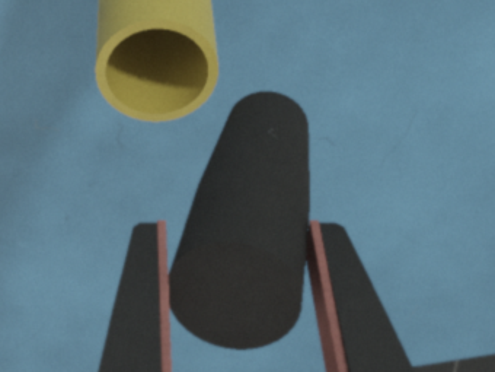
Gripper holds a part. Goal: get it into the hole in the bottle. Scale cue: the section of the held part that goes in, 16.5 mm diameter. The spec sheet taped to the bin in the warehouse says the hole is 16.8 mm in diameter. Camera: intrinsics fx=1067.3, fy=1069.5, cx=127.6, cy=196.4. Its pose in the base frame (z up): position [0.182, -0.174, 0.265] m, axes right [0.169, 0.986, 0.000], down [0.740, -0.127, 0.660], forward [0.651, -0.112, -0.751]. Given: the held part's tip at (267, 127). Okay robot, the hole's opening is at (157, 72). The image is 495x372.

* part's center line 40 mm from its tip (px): (237, 278)
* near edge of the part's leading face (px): (266, 91)
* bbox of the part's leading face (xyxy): [227, 91, 308, 162]
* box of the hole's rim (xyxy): [105, 28, 208, 113]
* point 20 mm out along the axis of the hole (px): (159, 149)
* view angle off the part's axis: 30 degrees
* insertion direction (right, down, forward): [0.00, -0.66, 0.75]
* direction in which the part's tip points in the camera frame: [0.21, -0.55, 0.81]
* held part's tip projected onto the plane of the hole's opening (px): (262, 98)
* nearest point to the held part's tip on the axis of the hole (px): (158, 101)
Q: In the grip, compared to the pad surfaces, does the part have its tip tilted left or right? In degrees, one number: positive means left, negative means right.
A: -12
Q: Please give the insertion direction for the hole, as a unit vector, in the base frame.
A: [0.00, 0.00, -1.00]
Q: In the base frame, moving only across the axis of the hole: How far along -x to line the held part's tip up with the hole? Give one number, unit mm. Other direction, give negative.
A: 8.1
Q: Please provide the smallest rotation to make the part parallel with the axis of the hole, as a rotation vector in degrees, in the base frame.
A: [-11, 9, 0]
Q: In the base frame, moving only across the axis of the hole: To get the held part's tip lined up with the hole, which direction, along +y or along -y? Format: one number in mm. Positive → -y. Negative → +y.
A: 16.6
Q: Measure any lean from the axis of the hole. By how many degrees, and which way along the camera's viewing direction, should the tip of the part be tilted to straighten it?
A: 9° toward the camera
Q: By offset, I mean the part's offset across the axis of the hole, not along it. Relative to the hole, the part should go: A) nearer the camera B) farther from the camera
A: A
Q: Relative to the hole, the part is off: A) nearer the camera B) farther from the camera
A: B
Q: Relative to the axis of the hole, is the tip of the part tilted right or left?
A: right
